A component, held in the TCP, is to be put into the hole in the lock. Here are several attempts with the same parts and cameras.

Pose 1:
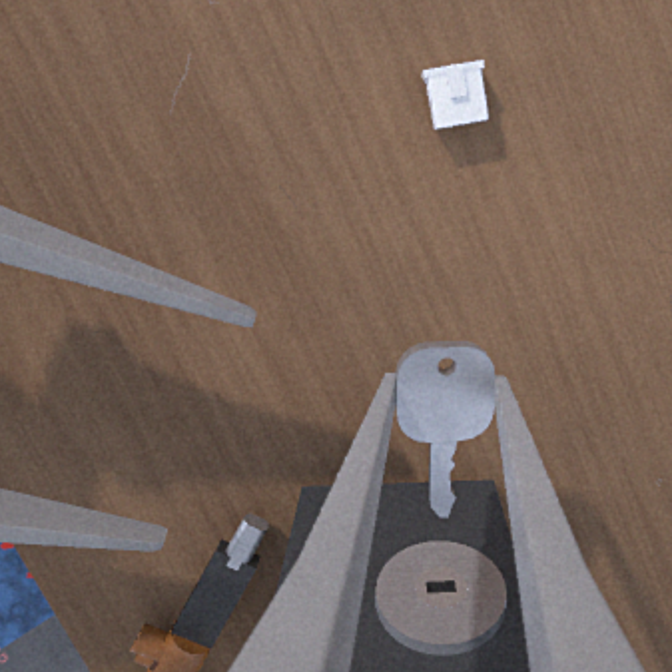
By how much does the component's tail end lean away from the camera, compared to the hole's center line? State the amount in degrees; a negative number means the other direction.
0

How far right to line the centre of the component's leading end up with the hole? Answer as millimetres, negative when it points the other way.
-0.2
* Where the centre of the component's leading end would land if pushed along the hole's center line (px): [441, 595]

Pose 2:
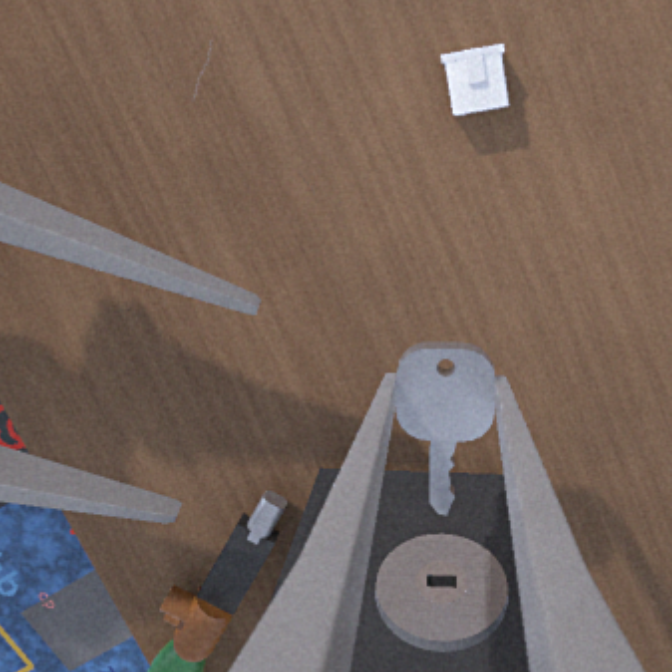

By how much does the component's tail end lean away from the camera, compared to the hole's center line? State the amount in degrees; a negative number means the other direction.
0

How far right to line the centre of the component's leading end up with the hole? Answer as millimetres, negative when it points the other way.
0.0
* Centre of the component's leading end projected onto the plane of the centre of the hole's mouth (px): [441, 581]

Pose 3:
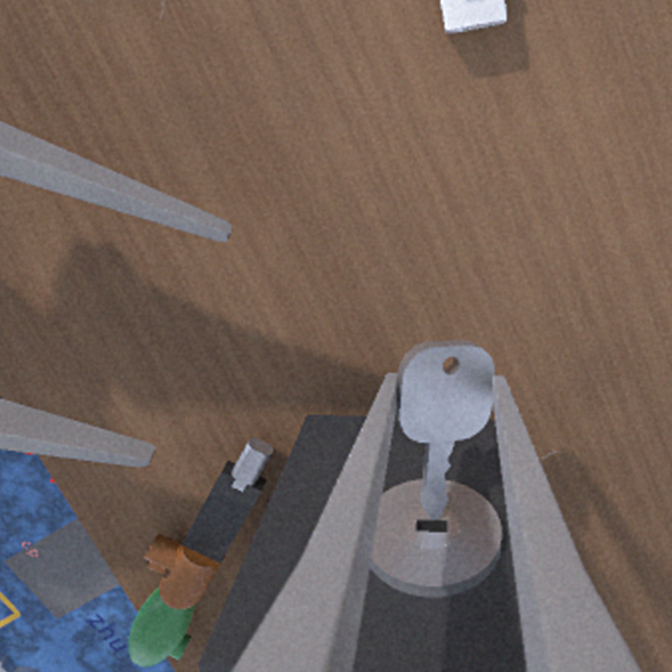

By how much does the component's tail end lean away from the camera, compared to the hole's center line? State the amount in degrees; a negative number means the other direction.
8

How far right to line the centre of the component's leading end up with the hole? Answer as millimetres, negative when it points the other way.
-0.5
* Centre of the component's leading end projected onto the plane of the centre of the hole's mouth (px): [434, 517]

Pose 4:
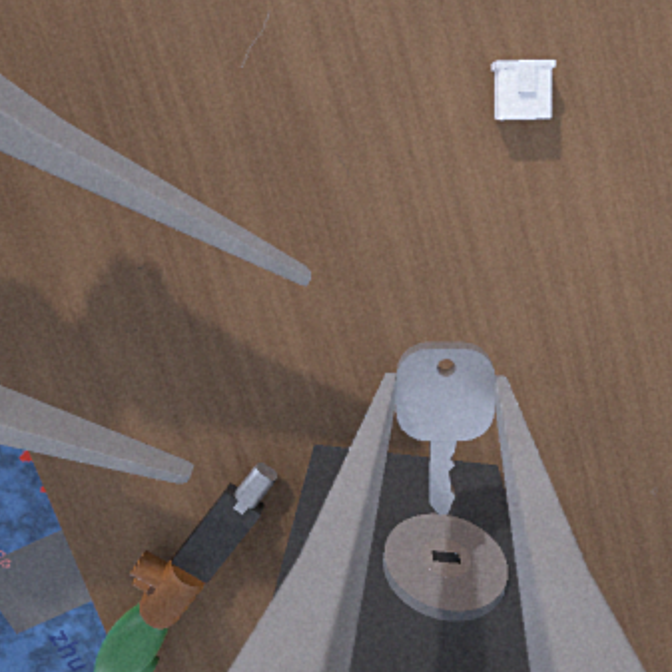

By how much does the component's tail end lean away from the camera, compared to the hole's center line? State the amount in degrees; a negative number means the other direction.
-2

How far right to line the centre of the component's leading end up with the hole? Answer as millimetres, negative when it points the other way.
2.7
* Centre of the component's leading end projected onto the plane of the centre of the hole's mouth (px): [430, 578]

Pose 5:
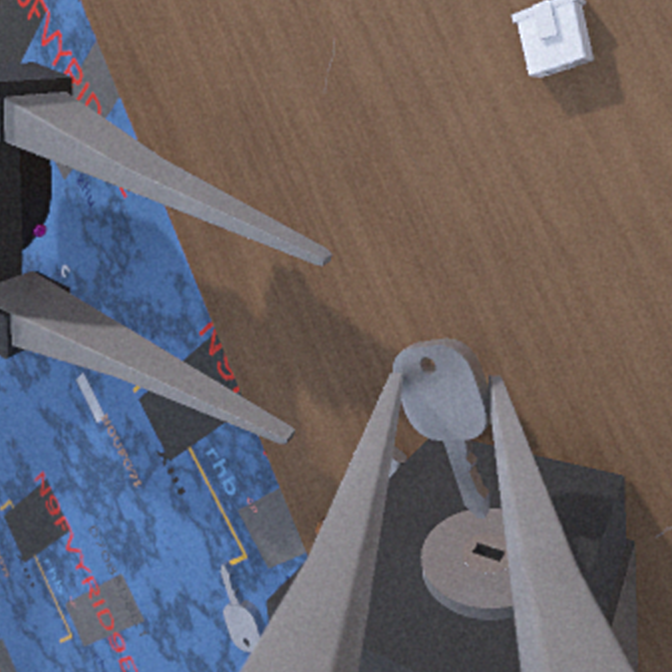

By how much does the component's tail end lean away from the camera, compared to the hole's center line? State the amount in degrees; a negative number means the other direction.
5

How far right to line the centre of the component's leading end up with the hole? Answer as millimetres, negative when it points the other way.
0.6
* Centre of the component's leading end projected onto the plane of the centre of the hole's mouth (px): [486, 557]

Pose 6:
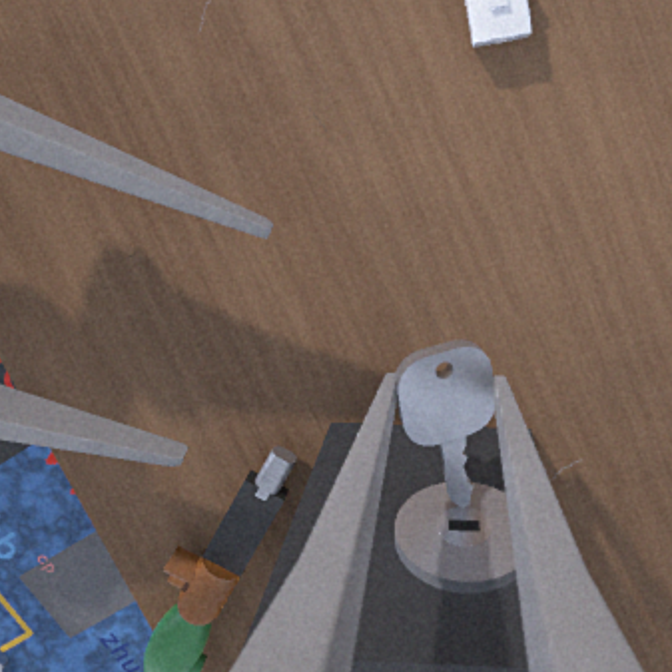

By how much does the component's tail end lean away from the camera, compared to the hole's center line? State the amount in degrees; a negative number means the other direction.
-6

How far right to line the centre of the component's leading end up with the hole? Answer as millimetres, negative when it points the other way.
0.3
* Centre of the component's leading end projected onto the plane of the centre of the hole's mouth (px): [463, 503]

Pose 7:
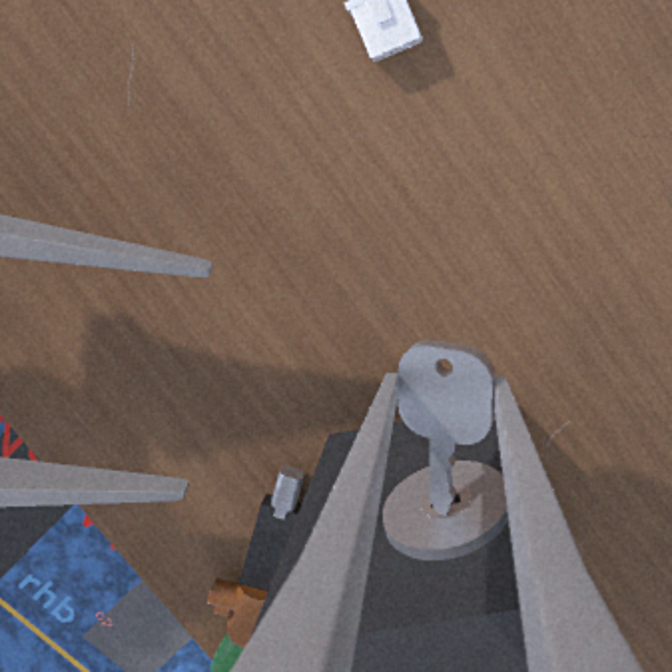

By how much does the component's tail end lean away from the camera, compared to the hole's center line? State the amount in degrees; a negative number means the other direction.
-2

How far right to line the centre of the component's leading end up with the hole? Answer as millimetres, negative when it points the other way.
0.9
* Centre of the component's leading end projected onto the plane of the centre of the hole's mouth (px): [444, 513]

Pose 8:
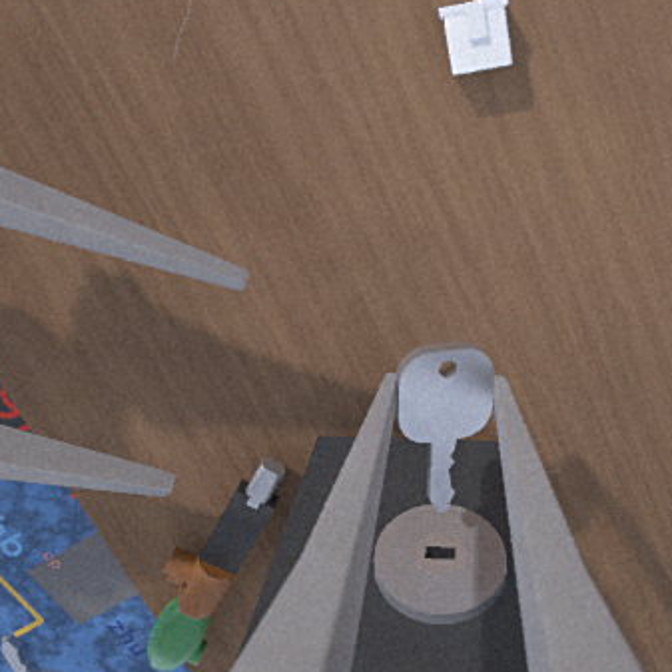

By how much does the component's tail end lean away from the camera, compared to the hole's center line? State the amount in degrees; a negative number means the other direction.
2

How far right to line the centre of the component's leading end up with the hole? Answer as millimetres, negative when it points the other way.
-0.1
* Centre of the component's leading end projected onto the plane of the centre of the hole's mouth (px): [441, 545]
